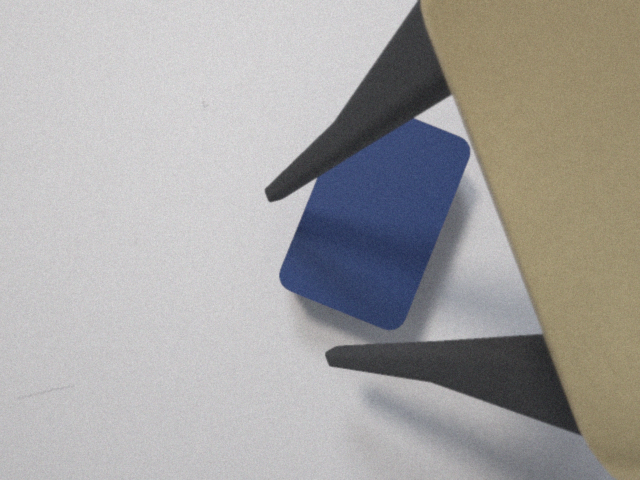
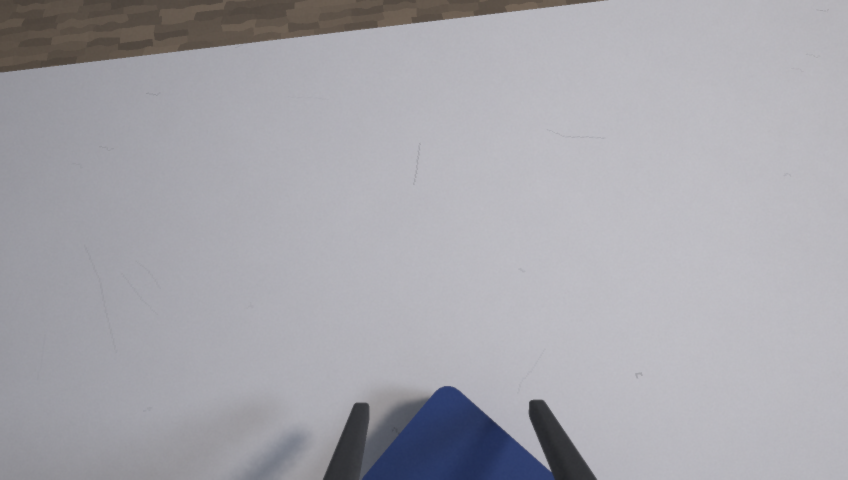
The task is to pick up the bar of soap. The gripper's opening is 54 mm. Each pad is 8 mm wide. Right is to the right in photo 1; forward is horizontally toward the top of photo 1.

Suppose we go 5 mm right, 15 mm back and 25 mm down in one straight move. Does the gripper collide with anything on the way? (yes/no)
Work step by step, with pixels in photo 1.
Path of the gripper's tip: (303, 274) to (319, 309)
Height above the table: 35 mm to 9 mm
After 16 mm, a finger hits the bar of soap at (300, 220).
Answer: yes
